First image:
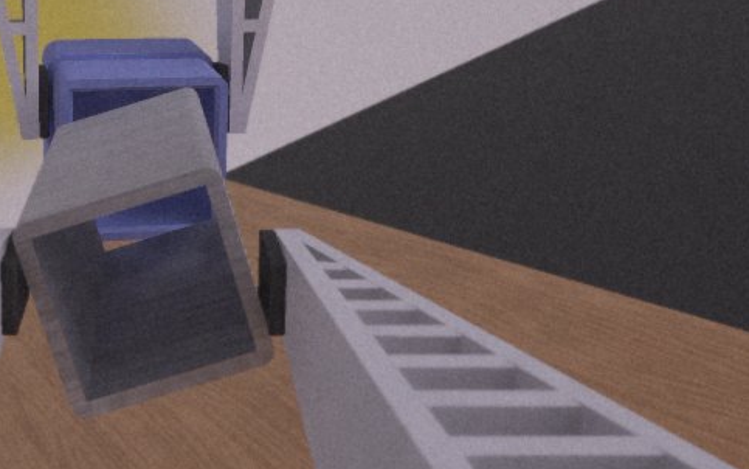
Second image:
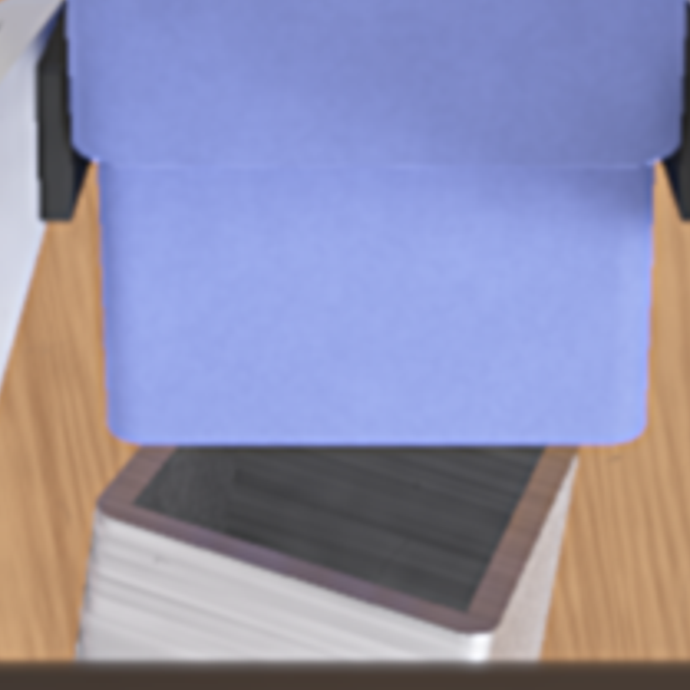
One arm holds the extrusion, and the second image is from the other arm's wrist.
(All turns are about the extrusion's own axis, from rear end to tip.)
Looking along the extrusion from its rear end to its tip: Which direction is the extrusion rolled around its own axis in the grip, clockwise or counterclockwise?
Counterclockwise
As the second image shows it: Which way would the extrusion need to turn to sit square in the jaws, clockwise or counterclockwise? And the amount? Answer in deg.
Counterclockwise, 18°
